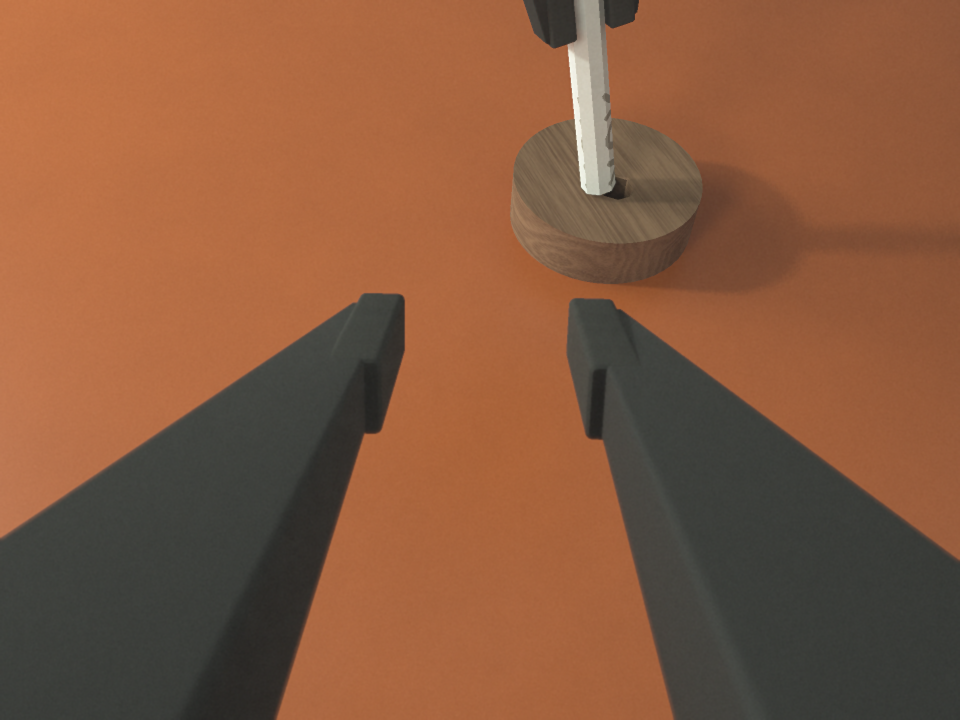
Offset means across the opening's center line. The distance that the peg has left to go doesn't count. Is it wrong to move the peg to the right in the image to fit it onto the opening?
No
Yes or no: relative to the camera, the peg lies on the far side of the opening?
No
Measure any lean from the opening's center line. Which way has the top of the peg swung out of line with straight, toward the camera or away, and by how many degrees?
Away from the camera, 5.0°
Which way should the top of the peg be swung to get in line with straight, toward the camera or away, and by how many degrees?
Toward the camera, 5.0°
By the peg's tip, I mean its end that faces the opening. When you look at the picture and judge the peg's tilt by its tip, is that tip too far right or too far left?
The tip is too far right.
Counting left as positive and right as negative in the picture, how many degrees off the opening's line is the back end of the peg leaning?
12.2°
